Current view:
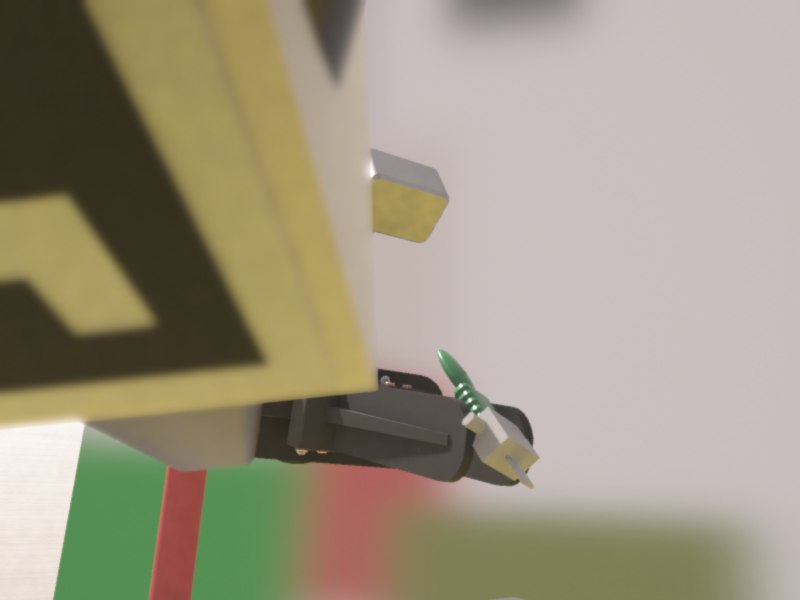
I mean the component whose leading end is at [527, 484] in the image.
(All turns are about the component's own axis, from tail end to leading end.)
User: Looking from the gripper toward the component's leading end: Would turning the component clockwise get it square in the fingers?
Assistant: yes
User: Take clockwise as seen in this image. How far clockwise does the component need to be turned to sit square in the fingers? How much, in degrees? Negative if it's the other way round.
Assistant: -24
